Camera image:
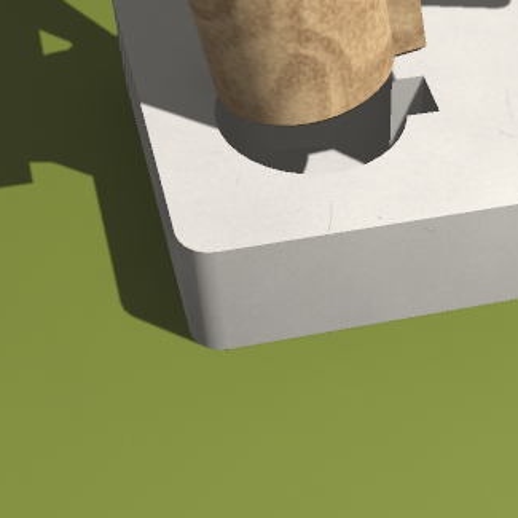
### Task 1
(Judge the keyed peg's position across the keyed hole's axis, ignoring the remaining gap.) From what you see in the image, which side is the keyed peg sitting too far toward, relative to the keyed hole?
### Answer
The left

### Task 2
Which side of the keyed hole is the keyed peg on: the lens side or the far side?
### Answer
the far side

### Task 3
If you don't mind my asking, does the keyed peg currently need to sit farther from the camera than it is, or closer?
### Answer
closer

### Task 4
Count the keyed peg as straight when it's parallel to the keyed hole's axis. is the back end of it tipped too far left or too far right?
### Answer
left

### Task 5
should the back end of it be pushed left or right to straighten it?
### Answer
right
